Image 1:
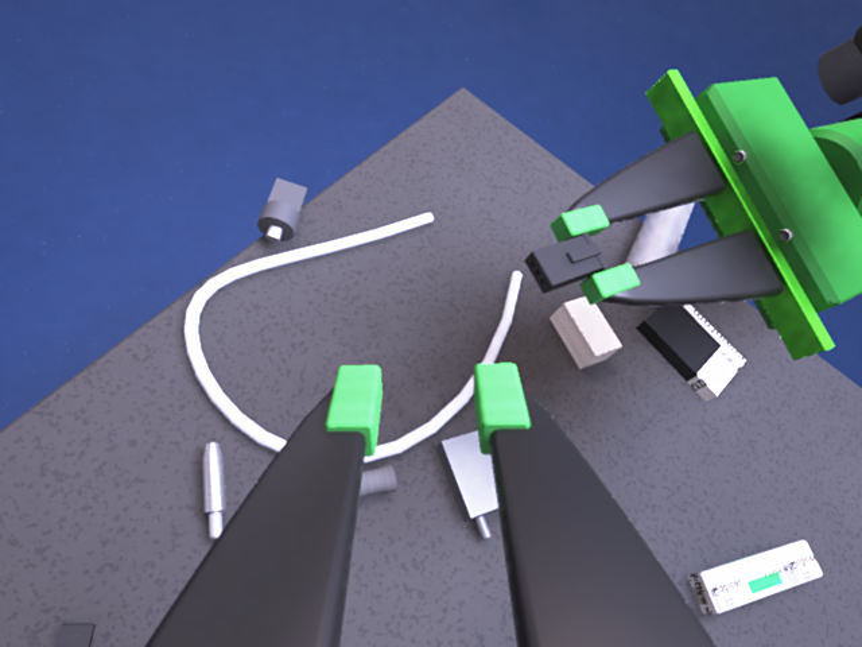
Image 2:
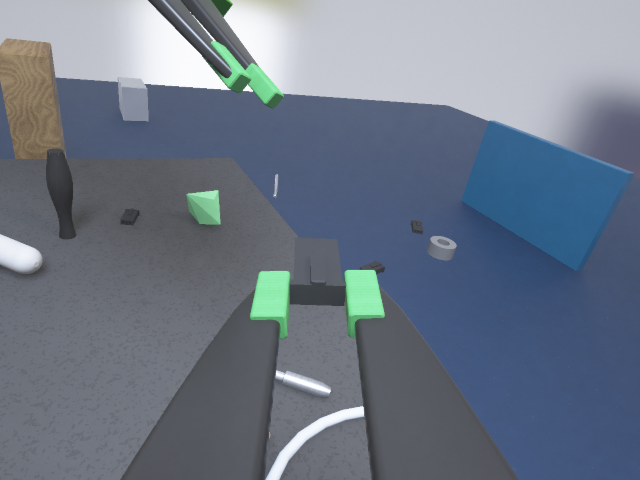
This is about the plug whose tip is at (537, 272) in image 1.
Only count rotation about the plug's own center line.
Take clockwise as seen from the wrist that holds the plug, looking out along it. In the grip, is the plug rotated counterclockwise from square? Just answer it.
no

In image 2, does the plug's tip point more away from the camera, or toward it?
away
